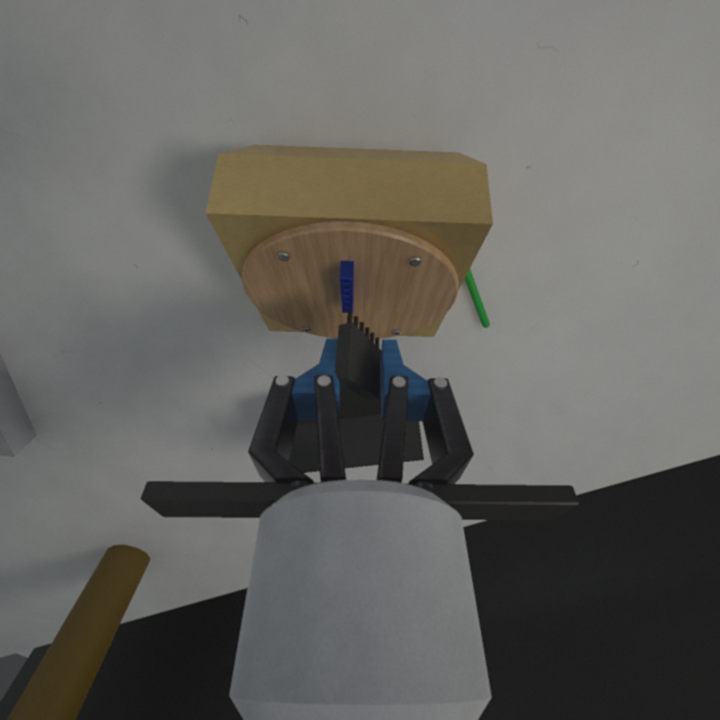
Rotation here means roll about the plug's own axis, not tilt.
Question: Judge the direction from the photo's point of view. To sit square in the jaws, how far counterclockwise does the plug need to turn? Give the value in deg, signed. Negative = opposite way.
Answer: -30
